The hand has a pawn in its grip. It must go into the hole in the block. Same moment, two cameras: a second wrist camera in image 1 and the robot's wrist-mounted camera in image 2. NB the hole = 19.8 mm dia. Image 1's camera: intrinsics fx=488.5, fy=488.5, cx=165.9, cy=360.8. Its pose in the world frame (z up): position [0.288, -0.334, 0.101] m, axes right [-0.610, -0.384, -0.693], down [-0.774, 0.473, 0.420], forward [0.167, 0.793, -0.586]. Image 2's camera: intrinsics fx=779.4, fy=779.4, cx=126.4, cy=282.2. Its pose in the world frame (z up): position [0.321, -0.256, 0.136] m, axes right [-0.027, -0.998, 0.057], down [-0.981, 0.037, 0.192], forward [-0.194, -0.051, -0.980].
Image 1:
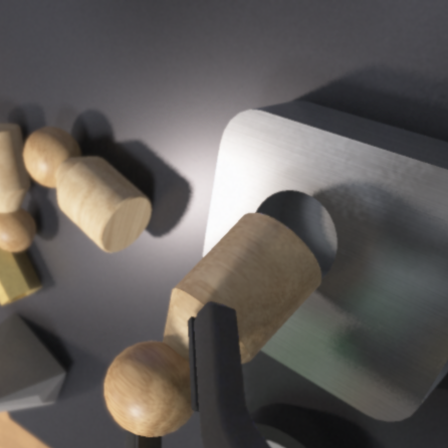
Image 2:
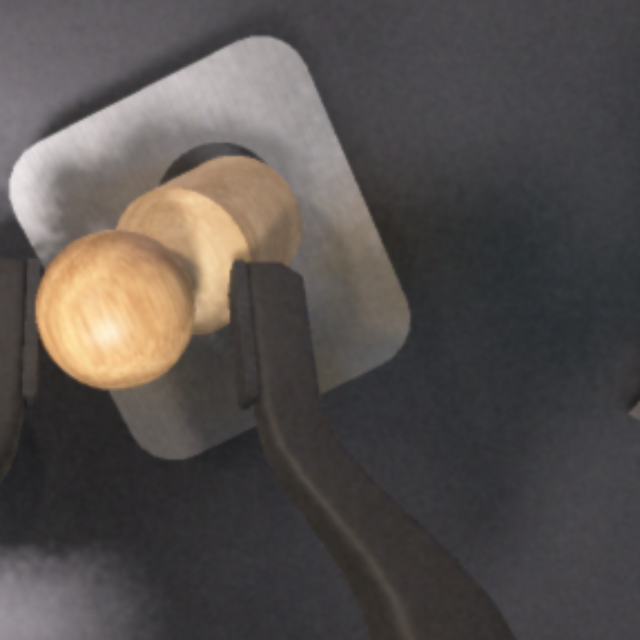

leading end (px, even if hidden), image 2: [238, 220]
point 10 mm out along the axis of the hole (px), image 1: [262, 255]
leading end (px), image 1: [281, 250]
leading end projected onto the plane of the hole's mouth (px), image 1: [300, 240]
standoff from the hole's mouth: 7.0 mm
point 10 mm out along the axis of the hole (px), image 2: [230, 213]
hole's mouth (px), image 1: [290, 240]

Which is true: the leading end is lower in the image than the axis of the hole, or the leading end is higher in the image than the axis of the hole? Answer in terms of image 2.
lower
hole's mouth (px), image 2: [218, 206]

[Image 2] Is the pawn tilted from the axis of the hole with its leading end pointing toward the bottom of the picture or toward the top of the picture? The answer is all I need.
up

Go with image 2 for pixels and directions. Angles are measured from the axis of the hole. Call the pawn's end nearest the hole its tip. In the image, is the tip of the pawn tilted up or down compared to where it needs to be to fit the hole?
up

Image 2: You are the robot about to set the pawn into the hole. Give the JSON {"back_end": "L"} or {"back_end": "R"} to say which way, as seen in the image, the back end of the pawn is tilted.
{"back_end": "L"}
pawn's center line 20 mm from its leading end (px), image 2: [178, 264]

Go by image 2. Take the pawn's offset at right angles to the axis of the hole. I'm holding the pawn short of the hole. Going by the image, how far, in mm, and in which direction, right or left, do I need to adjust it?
1.8 mm, left

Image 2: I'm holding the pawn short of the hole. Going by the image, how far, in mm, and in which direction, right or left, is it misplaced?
1.8 mm, right
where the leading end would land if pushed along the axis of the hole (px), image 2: [229, 215]

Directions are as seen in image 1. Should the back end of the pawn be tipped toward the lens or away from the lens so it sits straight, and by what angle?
Toward the lens, 29°

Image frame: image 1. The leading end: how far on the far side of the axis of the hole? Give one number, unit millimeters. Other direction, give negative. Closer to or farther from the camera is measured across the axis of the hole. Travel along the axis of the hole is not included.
-2.2
